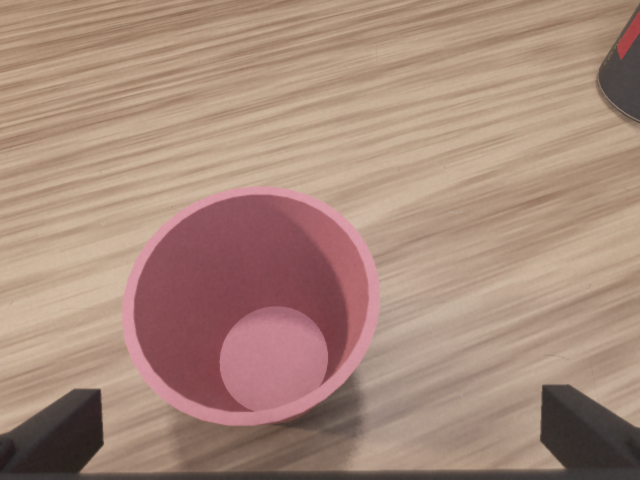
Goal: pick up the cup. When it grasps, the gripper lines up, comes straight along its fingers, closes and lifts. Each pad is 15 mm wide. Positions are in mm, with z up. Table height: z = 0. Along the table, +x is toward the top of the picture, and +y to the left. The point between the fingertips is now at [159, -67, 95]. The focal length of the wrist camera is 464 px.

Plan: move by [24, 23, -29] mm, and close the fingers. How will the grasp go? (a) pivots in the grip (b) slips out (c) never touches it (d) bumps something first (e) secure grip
e

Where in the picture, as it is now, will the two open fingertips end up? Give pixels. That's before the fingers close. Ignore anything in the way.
[84, 355] and [415, 352]

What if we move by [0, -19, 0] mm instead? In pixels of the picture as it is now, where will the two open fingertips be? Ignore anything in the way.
[179, 417] and [617, 413]

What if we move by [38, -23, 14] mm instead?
[201, 255] and [617, 251]

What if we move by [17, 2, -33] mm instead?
[149, 378] and [481, 375]

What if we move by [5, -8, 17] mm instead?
[114, 382] and [605, 378]

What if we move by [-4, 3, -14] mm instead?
[109, 443] and [512, 439]
